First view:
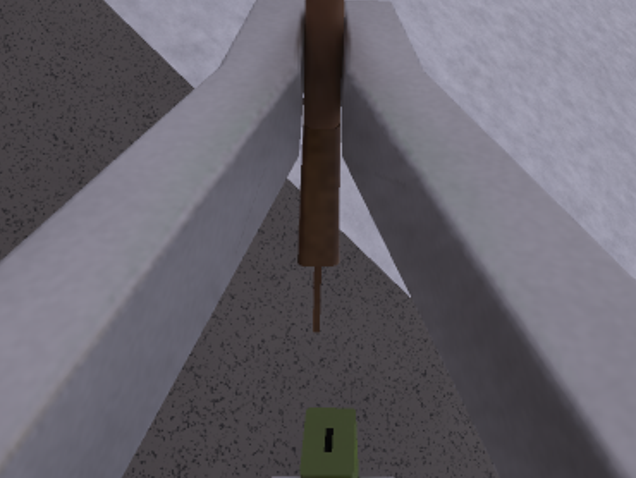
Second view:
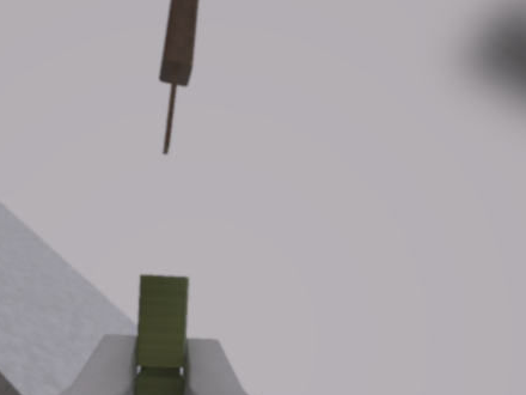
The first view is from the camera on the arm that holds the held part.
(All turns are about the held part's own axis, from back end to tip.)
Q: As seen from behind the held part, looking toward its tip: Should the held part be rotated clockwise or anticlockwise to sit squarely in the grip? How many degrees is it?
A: Clockwise, 2 degrees
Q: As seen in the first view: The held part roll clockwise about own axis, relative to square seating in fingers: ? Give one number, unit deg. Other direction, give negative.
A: -2
